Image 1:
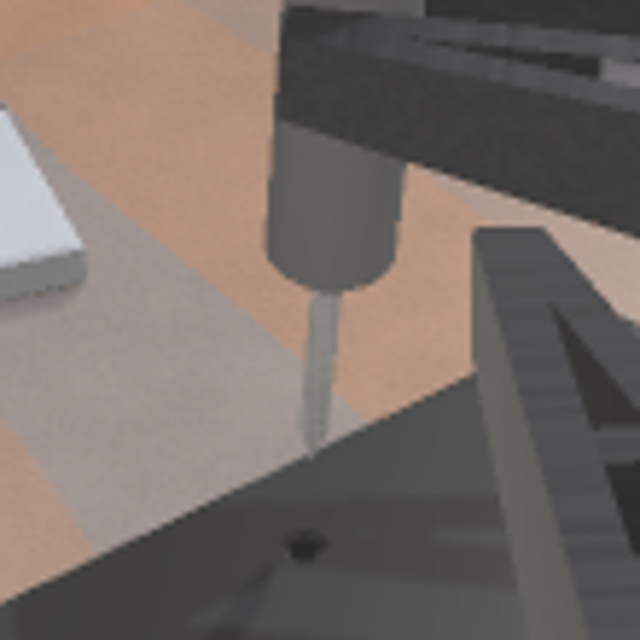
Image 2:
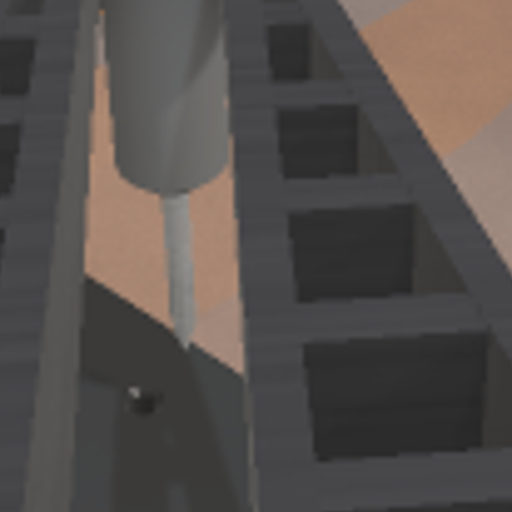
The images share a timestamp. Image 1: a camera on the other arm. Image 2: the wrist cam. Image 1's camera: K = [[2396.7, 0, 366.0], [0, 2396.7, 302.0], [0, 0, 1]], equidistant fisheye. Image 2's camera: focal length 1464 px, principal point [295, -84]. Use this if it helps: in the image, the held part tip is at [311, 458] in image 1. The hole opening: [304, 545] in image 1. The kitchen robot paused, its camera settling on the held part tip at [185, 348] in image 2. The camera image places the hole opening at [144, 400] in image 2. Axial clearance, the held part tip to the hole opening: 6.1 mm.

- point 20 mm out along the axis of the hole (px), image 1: [307, 341]
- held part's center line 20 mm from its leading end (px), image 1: [328, 266]
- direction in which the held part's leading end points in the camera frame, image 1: [-0.08, 0.74, 0.67]
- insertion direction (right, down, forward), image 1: [-0.03, 0.81, 0.59]
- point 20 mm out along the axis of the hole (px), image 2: [153, 221]
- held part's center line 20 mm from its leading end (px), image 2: [173, 173]
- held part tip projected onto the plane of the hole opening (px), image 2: [182, 399]
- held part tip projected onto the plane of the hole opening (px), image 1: [310, 516]
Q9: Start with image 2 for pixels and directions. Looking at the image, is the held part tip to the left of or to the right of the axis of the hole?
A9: right
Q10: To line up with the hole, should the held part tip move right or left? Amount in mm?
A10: 3.4 mm left
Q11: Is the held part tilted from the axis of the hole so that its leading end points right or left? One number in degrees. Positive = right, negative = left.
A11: 6
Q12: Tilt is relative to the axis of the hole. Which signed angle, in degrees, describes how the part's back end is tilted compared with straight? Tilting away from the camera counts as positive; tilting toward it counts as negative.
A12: -4°
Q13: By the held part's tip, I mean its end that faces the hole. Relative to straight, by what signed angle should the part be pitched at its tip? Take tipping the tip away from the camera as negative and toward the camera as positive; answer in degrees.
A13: +4°
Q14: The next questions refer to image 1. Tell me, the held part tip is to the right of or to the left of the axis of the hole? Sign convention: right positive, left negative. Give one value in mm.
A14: 0.4
